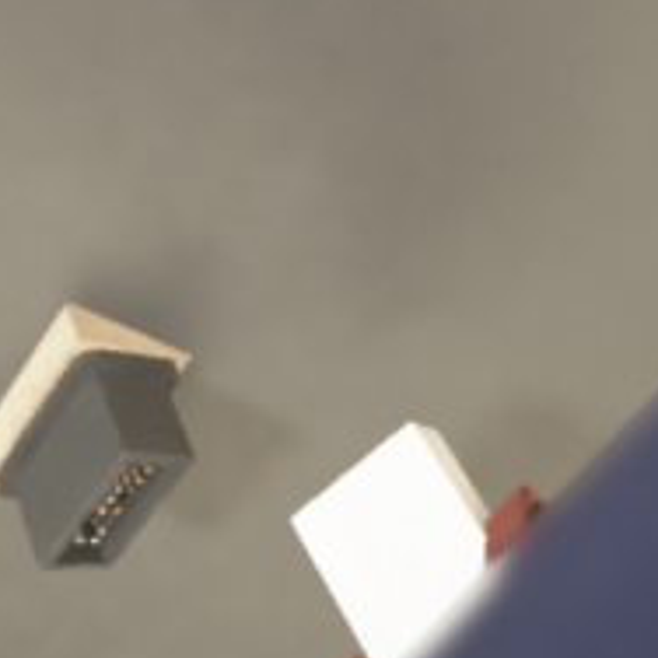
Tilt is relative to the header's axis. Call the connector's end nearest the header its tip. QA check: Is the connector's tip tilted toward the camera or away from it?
The tip is tilted 8° toward the camera.

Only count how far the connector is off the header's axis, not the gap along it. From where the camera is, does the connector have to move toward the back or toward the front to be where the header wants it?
back

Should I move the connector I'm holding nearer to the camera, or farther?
I should move it farther.

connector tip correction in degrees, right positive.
5

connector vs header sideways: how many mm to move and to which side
28.4 mm, left

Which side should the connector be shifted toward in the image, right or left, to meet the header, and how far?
Left, 28.4 mm

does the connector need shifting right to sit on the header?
no

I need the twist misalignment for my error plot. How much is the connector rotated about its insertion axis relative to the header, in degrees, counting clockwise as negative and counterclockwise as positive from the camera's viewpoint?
-16°

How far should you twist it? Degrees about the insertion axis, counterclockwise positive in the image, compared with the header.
+16

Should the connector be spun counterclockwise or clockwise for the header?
Counterclockwise
